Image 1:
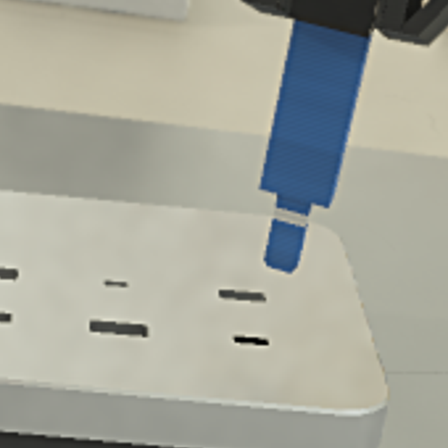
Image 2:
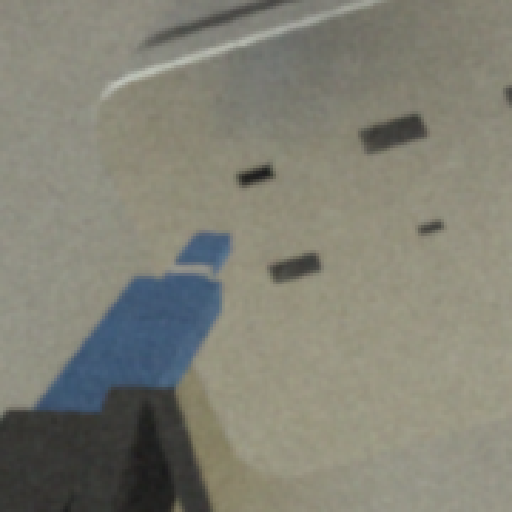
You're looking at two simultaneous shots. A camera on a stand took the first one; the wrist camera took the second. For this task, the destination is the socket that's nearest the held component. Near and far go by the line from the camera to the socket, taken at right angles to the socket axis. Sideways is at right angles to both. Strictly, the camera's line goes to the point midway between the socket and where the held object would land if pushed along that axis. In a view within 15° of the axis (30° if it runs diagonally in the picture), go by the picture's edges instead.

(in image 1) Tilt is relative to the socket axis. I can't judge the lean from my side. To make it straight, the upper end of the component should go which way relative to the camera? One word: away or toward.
away
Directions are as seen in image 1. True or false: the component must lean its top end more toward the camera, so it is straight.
False
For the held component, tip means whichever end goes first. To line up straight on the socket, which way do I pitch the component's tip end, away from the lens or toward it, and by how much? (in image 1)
Toward the lens, 9.5°
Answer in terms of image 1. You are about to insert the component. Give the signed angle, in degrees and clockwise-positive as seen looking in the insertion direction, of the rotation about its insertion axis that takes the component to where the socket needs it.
-19.4°
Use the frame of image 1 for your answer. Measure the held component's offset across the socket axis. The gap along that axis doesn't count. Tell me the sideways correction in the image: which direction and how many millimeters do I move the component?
Left, 2 mm
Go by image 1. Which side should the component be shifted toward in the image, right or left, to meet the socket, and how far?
Left, 2 mm
